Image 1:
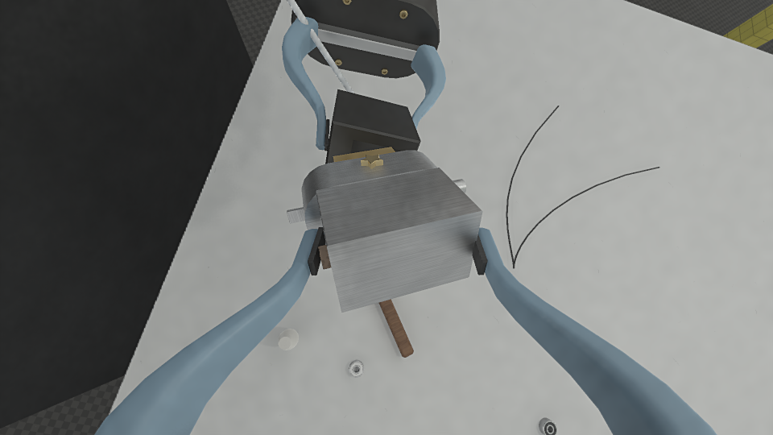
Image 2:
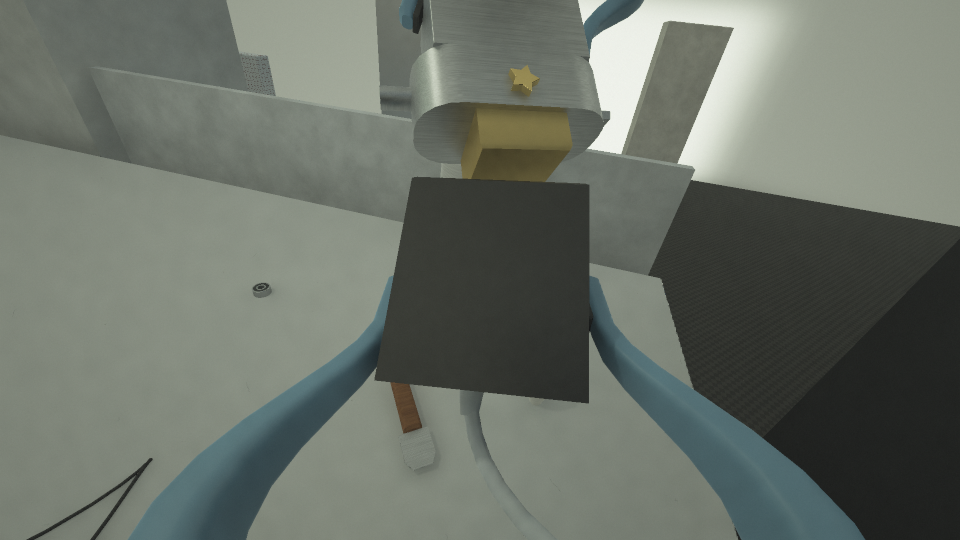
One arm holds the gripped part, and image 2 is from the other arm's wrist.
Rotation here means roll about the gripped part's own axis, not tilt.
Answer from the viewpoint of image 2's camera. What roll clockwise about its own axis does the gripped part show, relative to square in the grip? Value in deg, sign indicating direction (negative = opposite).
1
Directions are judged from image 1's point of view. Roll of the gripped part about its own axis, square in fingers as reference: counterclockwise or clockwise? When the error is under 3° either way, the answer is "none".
none
